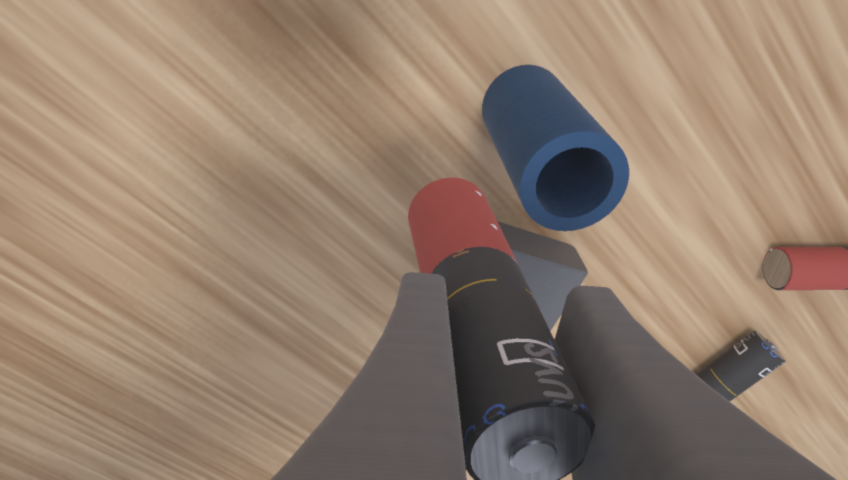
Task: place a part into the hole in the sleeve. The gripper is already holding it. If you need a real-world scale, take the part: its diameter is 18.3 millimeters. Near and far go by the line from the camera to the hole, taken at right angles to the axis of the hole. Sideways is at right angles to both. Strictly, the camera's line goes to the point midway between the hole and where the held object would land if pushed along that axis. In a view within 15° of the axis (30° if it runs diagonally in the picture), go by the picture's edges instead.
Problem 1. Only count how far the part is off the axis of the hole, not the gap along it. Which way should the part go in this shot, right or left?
It should go right.
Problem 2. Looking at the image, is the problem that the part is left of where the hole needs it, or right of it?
It's left of it.
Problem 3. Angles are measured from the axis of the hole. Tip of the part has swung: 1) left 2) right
1
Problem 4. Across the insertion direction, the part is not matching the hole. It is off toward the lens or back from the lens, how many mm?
Toward the lens, 21 mm.
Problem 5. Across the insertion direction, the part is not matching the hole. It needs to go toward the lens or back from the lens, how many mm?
Back from the lens, 21 mm.
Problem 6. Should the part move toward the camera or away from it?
away
